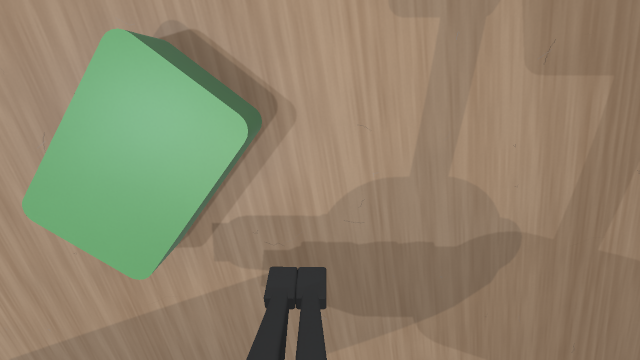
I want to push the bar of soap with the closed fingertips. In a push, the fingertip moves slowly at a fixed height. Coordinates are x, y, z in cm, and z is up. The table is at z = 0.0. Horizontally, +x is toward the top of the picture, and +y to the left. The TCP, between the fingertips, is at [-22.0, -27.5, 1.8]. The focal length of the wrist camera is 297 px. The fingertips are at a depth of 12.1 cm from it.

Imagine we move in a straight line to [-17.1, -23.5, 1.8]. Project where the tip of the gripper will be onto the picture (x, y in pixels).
[181, 155]

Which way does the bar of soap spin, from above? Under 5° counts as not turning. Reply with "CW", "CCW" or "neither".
CCW

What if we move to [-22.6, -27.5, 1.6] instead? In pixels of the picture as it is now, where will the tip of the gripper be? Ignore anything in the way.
[298, 282]
